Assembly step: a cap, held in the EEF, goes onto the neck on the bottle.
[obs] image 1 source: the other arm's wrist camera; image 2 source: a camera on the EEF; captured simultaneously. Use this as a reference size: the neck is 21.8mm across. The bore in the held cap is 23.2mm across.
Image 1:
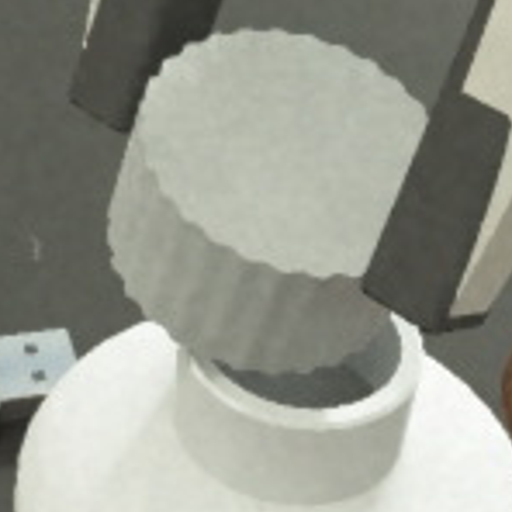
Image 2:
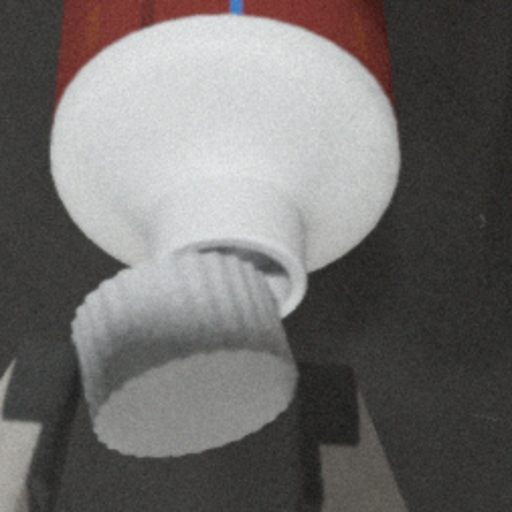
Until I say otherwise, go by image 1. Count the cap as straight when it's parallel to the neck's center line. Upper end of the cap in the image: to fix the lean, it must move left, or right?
left
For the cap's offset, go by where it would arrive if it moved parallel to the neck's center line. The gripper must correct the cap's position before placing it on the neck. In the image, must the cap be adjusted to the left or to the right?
To the right
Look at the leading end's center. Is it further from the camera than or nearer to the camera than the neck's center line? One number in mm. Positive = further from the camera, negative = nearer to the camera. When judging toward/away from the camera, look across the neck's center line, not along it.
+4.9
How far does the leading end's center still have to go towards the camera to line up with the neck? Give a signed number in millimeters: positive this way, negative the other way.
+4.9
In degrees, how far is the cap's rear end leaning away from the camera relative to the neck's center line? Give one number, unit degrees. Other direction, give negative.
-11
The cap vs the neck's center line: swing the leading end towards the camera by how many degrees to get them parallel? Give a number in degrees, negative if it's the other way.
+11
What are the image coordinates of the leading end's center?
[253, 247]
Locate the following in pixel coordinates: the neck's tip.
[302, 336]
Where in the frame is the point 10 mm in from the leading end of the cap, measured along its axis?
[284, 177]
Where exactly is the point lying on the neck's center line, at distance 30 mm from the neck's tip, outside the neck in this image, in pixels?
[350, 52]
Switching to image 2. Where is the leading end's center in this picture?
[172, 315]
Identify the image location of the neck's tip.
[227, 288]
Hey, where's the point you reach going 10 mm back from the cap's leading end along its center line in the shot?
[190, 380]
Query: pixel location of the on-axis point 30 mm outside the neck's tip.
[228, 487]
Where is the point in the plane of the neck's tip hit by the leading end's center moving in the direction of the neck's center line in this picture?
[173, 284]
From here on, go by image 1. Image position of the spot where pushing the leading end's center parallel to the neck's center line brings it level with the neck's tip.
[247, 290]
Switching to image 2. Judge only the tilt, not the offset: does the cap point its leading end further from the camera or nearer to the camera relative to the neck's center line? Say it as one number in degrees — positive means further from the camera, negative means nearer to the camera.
-2
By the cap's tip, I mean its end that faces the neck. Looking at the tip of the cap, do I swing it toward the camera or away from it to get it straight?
Away
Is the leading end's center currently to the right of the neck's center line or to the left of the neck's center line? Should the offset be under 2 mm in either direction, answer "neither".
left
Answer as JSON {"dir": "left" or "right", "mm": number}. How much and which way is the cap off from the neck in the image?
{"dir": "left", "mm": 7.3}
